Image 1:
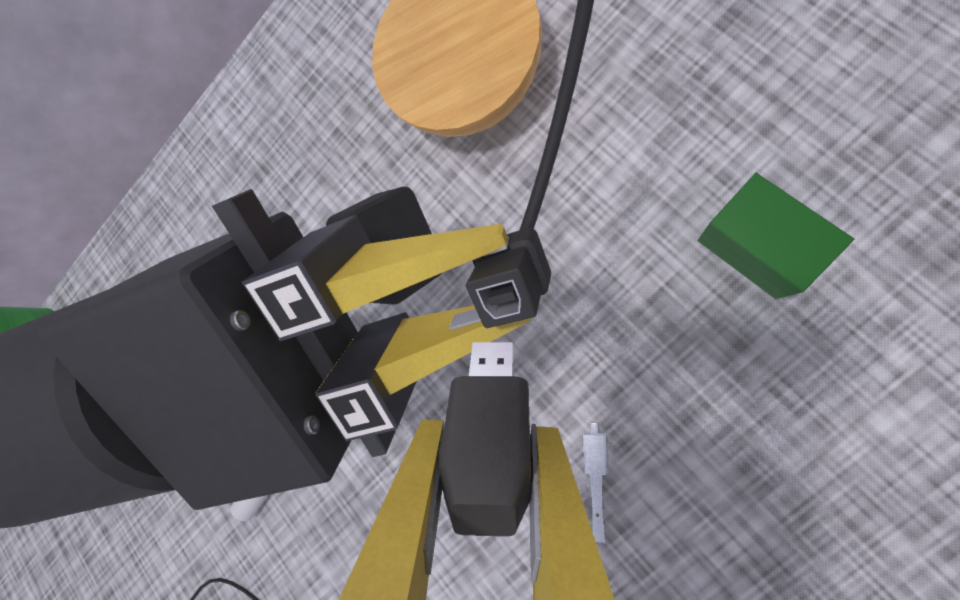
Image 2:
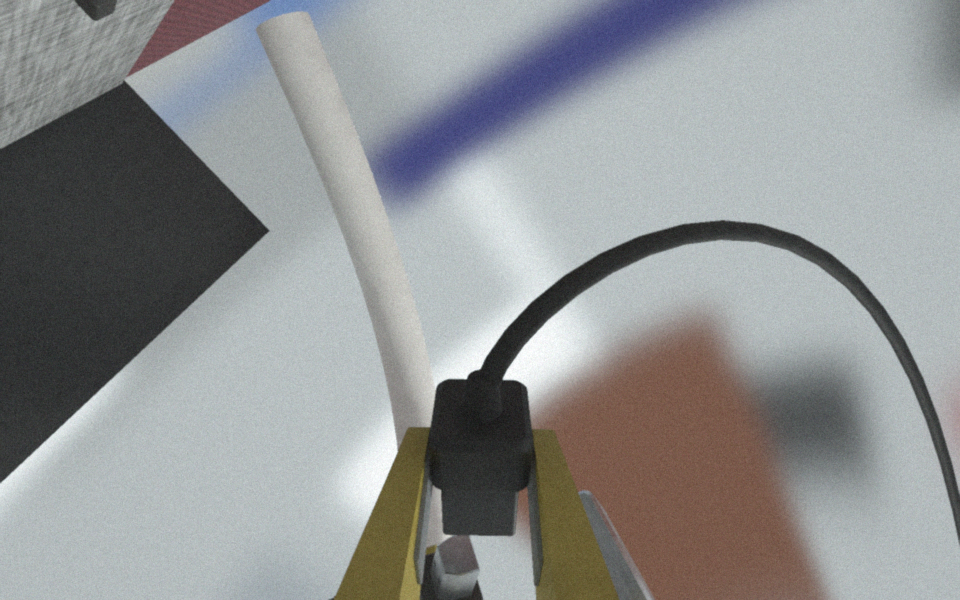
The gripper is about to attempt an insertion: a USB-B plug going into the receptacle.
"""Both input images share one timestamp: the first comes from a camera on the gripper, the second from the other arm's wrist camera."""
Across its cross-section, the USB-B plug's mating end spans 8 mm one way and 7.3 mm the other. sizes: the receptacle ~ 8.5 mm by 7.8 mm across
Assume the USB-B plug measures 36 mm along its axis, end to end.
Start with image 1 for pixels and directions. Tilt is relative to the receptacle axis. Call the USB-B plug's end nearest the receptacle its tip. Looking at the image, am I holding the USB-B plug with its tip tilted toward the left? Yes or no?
Yes

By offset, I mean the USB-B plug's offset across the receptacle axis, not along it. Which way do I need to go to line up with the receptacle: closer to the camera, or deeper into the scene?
Closer to the camera.

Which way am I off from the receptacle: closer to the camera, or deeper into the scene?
Deeper into the scene.

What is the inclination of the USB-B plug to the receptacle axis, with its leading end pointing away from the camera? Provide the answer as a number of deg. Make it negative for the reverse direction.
-4.7

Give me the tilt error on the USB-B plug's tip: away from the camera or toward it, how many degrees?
Toward the camera, 4.7°

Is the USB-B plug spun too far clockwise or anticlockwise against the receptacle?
clockwise

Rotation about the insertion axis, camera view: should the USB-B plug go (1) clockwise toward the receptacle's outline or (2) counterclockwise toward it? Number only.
2

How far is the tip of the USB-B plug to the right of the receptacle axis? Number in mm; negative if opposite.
2.4
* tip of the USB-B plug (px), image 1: (493, 354)
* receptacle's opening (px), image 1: (500, 300)
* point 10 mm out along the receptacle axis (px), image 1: (492, 322)
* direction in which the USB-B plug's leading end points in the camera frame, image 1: [0.05, -0.60, 0.80]
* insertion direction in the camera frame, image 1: [0.20, -0.48, 0.85]
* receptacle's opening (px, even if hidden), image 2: (479, 503)
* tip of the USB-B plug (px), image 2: (457, 554)
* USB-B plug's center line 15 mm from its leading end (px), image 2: (447, 587)
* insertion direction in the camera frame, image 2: [0.02, -0.86, -0.51]
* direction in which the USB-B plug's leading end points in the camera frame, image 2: [0.19, -0.79, -0.58]
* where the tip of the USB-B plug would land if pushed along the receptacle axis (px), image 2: (457, 504)
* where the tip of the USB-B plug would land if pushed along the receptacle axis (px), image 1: (506, 316)

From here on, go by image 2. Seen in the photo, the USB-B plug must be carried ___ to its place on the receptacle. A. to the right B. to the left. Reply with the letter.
A

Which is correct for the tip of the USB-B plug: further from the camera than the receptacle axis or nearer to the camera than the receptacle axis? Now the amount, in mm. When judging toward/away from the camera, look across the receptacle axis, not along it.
nearer, 0.1 mm
